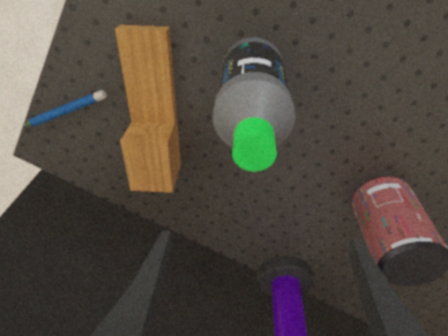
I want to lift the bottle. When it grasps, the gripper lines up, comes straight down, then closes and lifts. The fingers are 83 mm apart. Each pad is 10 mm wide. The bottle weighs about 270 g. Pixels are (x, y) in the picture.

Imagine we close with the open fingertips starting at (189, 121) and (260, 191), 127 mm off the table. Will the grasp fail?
Yes.
